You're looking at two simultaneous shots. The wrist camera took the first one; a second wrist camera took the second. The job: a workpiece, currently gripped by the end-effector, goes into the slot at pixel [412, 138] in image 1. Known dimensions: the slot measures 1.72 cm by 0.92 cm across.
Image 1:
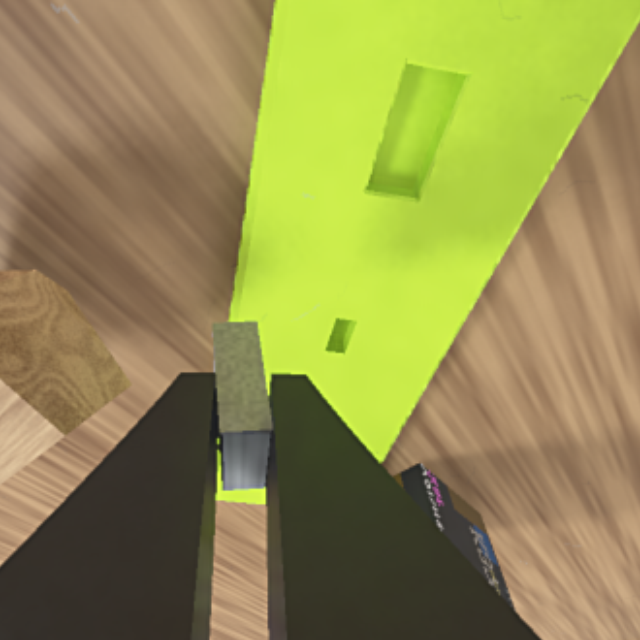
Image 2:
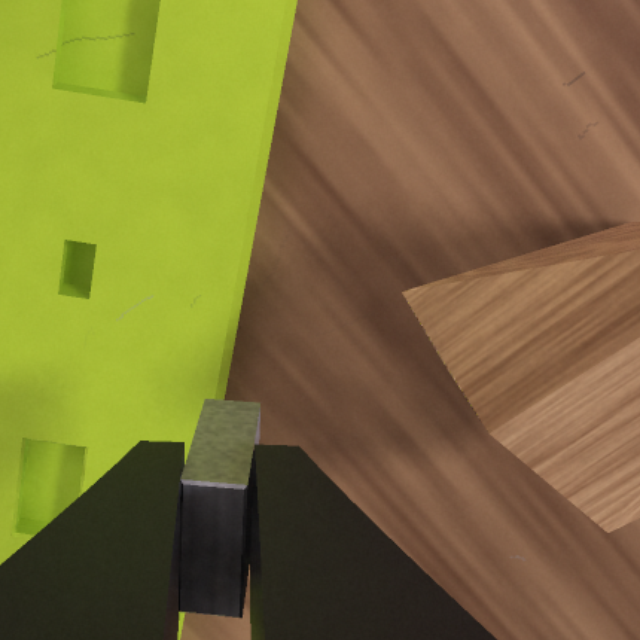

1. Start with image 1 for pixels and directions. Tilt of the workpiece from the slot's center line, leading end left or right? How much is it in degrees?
Left, 3°
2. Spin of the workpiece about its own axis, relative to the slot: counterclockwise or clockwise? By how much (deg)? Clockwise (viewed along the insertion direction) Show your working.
Across its leading end, its midline runs from [213, 357] to [255, 355]
Matched to the slot, that would run from [213, 355] to [254, 357]
So it's rolled about 8° counterclockwise
=> Counterclockwise, 8°
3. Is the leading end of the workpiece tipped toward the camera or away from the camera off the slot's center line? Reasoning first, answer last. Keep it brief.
If it were straight, the workpiece would be seen about 38° from end-on
It's seen about 45° from end-on
Its rear end leans 45 - 38 = 7° away from the camera, so its leading end points toward the camera
=> Toward
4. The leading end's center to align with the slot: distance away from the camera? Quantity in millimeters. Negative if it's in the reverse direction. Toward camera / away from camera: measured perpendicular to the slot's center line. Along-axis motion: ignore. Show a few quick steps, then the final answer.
Image 1: leading end at [234, 356], slot at [412, 138]
Image 2: leading end at [231, 456], slot at [49, 492]
Let g be the gap along the axis, d the offset away from image 1's camera, and s the offset to the right in image 1
s ≈ -33.6 mm
In image 1 it looks 6.7 mm out along the axis: 0.38 g + 0.82 d + 0.42 s = 6.7
In image 2 it looks -9.6 mm out along the axis: 0.6 g - 0.66 d + 0.45 s = -9.6
Solving: g = 24.6 mm, d = 14.0 mm
=> -14.0
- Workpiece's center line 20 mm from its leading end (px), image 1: [245, 458]
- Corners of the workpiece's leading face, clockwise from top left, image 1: [212, 321], [257, 319], [253, 385], [215, 387]
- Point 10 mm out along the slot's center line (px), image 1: [427, 161]
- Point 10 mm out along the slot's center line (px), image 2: [36, 534]
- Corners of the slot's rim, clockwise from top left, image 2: [25, 440], [84, 449], [72, 543], [14, 534]
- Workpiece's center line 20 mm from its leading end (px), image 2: [212, 546]
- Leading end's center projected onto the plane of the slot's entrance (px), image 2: [231, 359]
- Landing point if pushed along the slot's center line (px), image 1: [237, 276]
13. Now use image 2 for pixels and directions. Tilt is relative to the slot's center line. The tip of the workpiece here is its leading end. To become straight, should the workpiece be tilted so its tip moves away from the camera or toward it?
It should be tilted so its tip moves toward the camera.
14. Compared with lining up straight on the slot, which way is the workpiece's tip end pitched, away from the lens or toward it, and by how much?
Away from the lens, 6°
